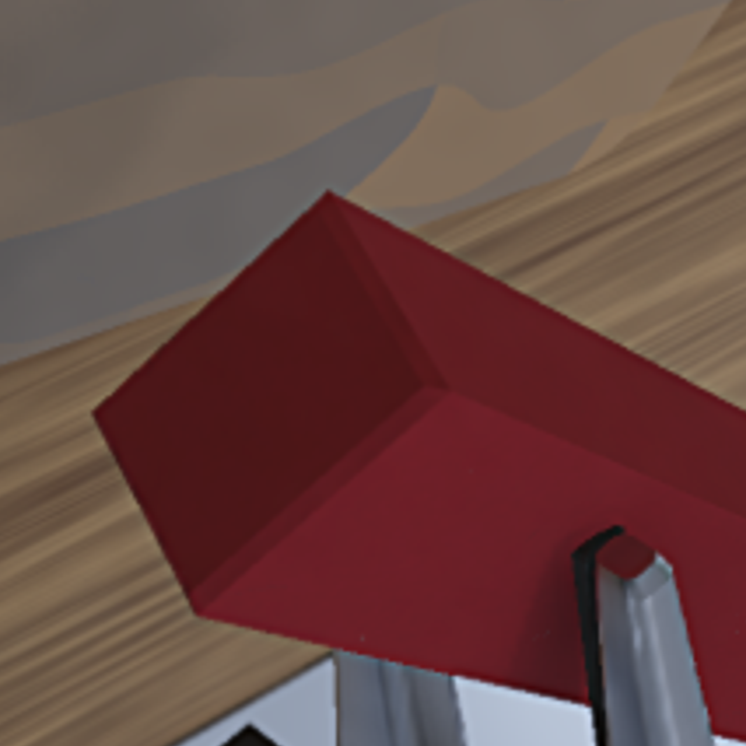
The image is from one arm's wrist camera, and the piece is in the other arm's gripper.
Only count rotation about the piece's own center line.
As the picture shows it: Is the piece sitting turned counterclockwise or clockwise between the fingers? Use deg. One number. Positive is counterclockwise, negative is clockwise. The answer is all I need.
-23
